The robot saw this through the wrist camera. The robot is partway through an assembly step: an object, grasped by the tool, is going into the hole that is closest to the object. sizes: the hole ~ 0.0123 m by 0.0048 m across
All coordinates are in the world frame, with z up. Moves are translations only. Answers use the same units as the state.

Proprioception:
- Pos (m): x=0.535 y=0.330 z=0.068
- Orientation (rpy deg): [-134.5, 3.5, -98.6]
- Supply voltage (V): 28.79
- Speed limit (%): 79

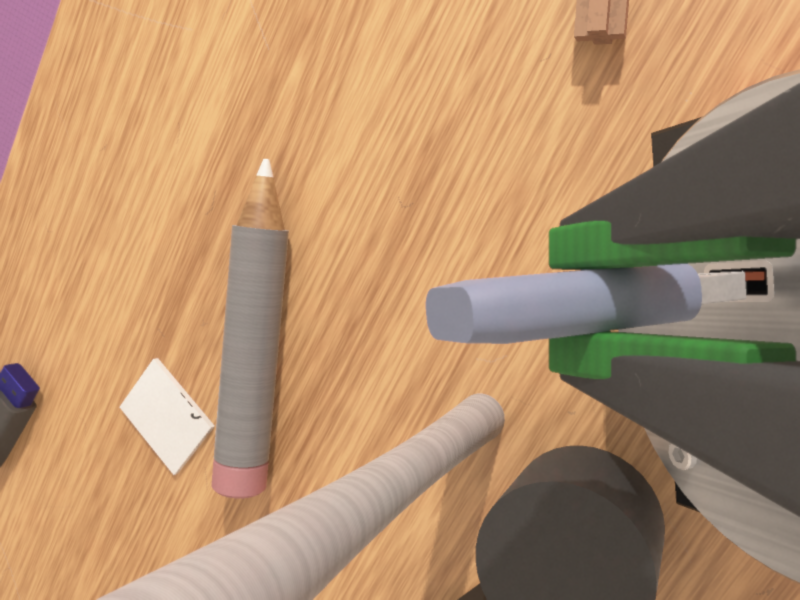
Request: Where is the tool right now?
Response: x=0.535 y=0.330 z=0.068
